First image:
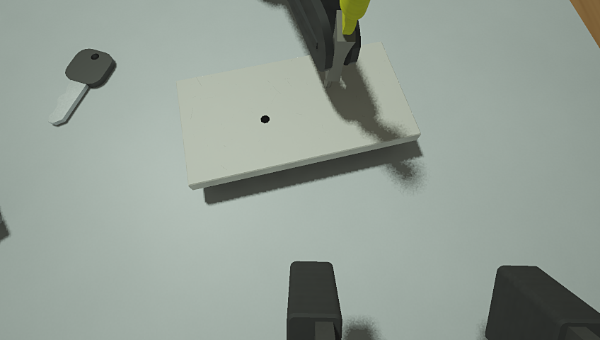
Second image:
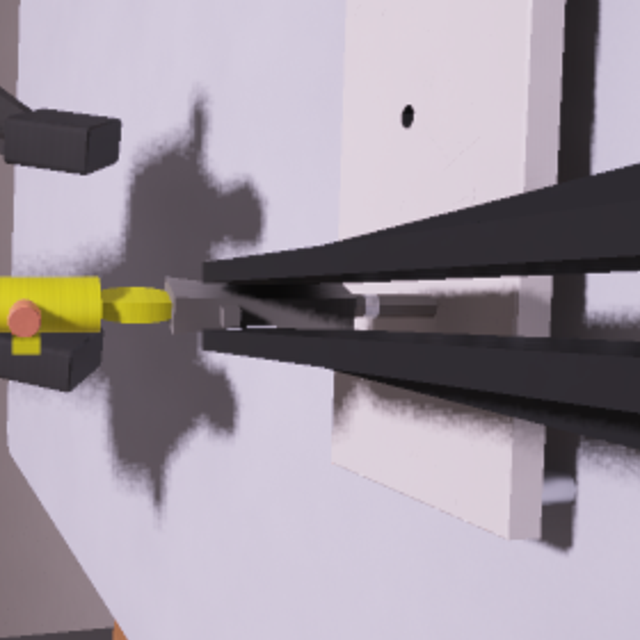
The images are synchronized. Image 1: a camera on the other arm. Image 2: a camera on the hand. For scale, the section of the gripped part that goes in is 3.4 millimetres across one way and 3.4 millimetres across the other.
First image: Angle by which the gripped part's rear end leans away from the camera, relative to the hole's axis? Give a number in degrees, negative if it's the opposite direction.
-11
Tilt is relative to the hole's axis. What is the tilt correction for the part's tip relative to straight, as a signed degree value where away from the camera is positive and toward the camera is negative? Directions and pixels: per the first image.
-11°
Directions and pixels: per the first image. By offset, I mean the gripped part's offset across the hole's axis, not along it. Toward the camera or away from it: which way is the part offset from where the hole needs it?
Away
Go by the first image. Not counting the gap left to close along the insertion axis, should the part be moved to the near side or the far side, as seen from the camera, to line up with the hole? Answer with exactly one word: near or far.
near
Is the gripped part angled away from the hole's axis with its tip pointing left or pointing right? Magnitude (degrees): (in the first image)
3 deg left
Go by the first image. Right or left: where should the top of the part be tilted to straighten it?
left
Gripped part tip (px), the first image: [327, 84]
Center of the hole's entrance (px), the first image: [265, 119]
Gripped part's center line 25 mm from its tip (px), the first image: [337, 53]
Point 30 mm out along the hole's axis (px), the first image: [255, 72]
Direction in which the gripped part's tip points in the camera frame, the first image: [-0.06, 0.18, 0.98]
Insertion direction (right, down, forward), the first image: [0.00, 0.37, 0.93]
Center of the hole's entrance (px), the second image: [407, 116]
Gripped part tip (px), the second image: [433, 306]
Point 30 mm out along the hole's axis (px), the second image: [234, 106]
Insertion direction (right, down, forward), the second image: [0.96, 0.00, 0.29]
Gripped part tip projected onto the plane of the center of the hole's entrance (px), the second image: [437, 306]
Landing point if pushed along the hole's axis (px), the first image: [327, 85]
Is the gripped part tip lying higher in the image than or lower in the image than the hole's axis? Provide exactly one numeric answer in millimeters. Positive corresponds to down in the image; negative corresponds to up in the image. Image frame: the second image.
29.4
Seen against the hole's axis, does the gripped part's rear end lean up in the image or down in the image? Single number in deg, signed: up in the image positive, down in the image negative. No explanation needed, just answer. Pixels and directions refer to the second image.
-1
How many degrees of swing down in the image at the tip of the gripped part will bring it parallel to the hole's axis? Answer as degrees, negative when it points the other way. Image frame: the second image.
1
